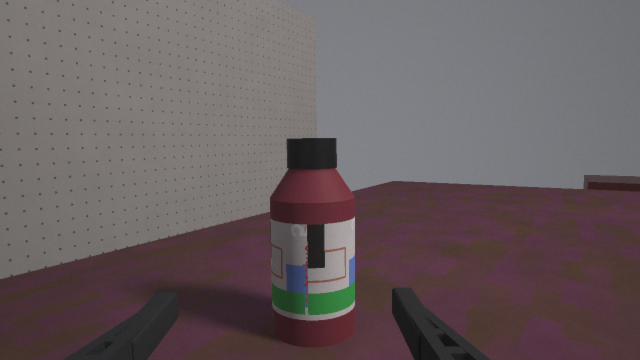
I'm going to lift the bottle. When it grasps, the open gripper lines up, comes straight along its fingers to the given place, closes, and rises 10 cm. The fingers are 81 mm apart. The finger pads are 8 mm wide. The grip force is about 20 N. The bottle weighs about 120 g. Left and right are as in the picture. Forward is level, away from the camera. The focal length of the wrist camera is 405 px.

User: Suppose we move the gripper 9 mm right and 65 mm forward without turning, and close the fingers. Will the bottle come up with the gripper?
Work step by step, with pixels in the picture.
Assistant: Open fingertips: (238, 256) and (387, 253)
Their height above the table: 47 mm
Way in: clear.
The fingers overlap it by 11 mm from their tips.
They meet a corner or a slope.
That's too steep for friction to hold.
Answer: No

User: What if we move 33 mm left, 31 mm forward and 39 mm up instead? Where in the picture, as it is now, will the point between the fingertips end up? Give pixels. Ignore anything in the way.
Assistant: (215, 191)

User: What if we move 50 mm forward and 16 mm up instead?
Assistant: (293, 231)

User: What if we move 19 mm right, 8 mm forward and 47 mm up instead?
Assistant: (333, 177)

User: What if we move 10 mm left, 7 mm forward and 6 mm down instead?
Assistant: (262, 310)
